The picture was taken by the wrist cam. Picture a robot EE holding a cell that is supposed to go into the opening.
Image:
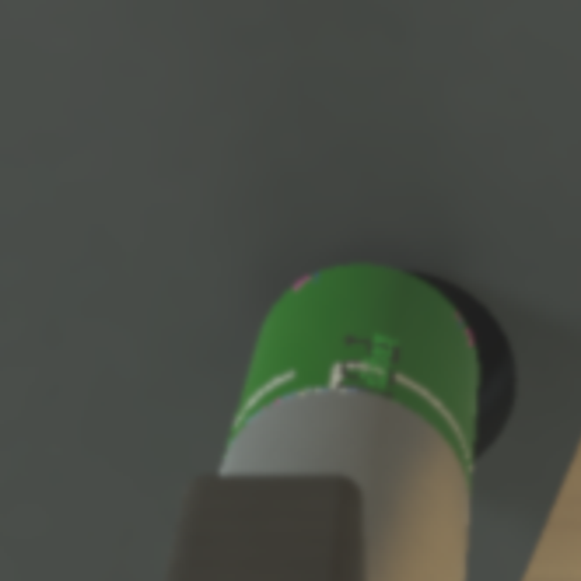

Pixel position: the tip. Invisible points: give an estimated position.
(367, 369)

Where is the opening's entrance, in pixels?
(404, 380)

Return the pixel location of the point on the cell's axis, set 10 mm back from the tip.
(356, 430)

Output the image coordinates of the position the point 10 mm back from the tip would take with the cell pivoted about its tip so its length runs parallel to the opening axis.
(353, 428)

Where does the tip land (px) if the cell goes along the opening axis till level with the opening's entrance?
(370, 355)

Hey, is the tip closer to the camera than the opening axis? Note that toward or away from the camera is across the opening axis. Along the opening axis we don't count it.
yes

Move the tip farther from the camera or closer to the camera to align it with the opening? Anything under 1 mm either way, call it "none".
farther

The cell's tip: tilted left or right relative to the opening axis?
left

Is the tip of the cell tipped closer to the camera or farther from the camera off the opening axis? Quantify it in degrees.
0°
